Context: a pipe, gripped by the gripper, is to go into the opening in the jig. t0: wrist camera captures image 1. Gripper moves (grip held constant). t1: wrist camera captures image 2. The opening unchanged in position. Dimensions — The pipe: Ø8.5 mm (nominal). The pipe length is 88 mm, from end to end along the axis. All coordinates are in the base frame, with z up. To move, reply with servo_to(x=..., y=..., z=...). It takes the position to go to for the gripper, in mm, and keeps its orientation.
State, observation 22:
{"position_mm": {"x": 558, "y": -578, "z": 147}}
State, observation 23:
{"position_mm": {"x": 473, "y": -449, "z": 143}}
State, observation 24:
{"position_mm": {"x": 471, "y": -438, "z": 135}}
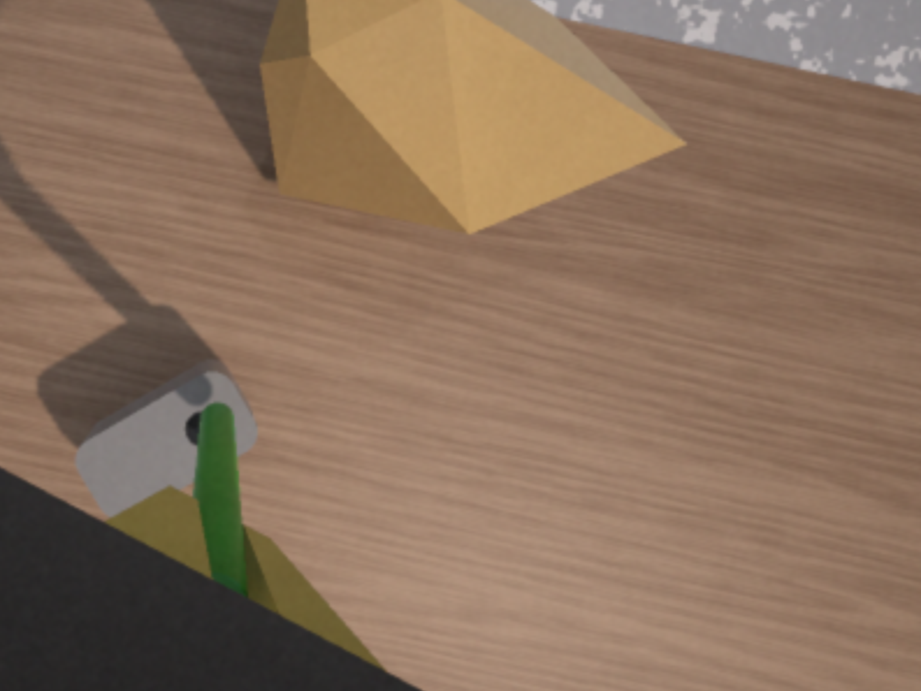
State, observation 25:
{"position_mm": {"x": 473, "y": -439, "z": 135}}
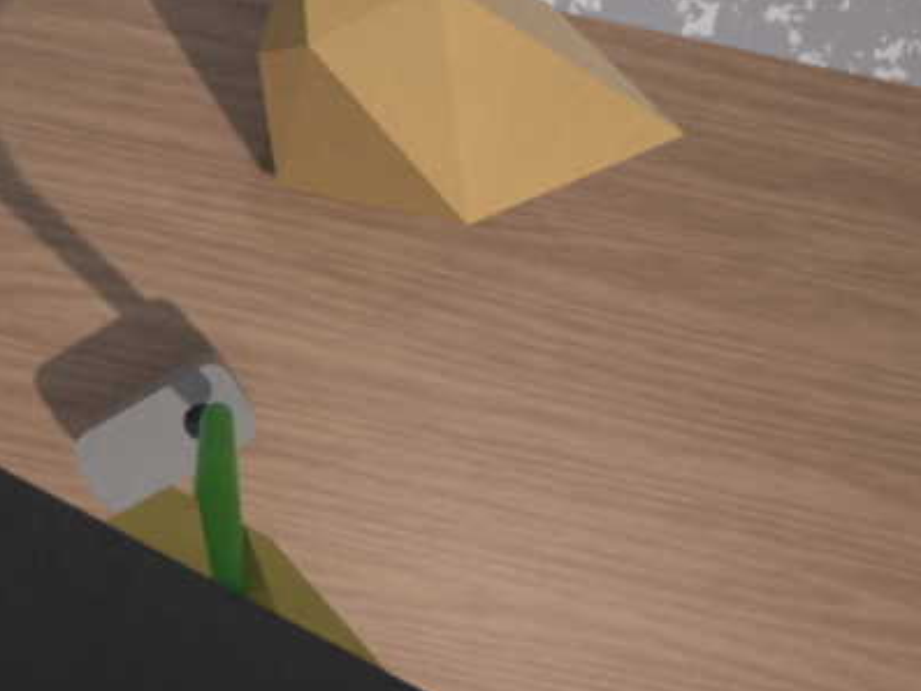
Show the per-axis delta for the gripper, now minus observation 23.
{"x": 0, "y": 10, "z": -8}
